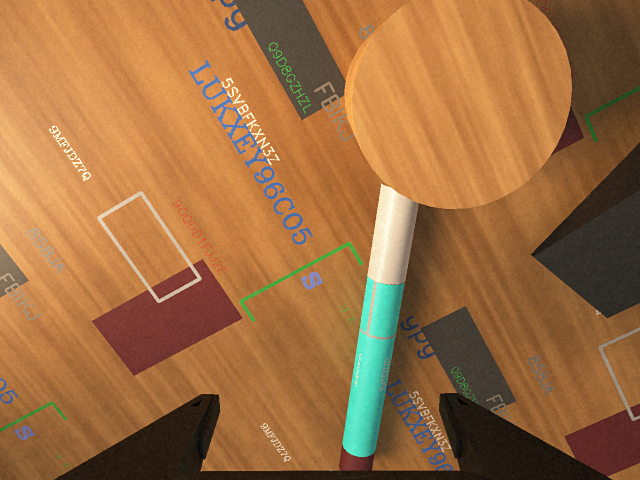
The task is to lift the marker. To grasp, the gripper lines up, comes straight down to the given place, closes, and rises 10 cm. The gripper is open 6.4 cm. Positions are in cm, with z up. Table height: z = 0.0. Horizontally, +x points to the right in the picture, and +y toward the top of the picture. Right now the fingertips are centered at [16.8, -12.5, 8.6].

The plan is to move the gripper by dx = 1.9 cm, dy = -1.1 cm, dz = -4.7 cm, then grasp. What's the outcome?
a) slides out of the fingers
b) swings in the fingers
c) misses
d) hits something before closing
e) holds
c

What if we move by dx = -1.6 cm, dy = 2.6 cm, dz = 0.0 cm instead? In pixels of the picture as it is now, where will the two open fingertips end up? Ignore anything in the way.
[156, 320] and [386, 319]

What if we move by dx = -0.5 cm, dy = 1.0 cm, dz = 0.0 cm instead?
[201, 372] and [425, 371]
